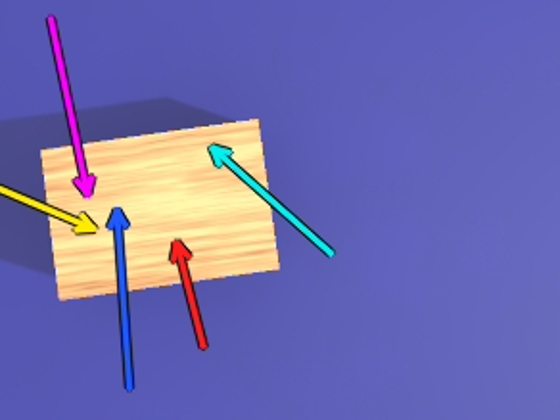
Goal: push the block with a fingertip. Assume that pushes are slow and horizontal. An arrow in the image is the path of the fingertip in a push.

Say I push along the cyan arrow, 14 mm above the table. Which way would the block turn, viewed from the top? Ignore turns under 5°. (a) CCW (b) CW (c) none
a
